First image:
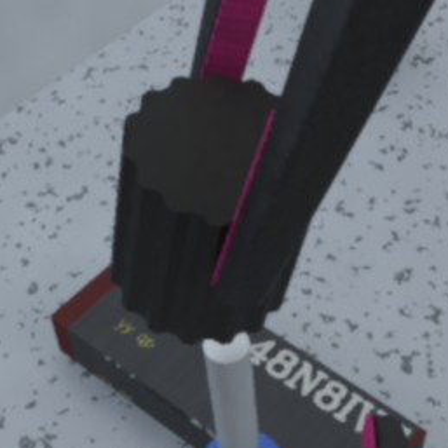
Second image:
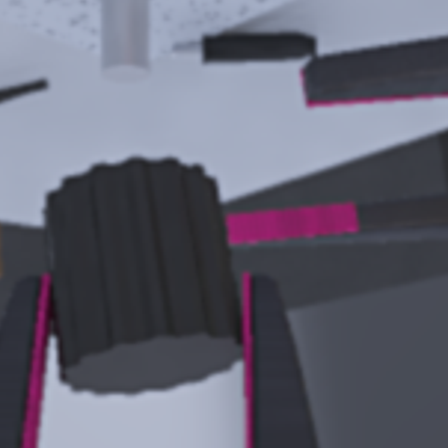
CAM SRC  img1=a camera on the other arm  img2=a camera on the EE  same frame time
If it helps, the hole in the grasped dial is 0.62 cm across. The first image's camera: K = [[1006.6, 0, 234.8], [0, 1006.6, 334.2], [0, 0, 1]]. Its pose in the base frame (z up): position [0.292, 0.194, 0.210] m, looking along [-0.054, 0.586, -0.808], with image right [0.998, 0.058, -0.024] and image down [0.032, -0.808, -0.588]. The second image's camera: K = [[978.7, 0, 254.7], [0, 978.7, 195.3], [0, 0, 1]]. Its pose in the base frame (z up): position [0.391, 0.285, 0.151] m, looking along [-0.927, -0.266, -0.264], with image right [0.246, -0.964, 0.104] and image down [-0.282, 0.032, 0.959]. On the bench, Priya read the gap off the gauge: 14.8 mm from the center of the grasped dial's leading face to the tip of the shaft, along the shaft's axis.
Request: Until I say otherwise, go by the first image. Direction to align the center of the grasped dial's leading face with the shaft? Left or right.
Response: Right
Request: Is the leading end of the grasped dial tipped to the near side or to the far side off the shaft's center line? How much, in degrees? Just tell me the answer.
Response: Far side, 7°
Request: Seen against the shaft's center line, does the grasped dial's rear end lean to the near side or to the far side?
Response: Near side
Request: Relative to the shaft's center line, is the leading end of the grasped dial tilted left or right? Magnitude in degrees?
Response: Left, 13°
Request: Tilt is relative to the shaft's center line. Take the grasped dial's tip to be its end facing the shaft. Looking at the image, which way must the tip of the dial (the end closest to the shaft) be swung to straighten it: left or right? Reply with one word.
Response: right
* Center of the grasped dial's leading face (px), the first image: (199, 270)
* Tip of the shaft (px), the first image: (226, 344)
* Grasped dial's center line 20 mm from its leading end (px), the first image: (225, 150)
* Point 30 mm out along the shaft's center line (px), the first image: (204, 165)
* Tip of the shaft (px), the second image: (125, 74)
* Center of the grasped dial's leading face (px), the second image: (131, 198)
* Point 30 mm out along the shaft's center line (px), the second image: (128, 326)
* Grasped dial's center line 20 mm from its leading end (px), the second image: (154, 361)
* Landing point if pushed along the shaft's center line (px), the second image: (130, 80)
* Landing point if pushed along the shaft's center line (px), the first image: (210, 349)
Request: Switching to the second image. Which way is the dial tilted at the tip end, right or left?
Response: Left
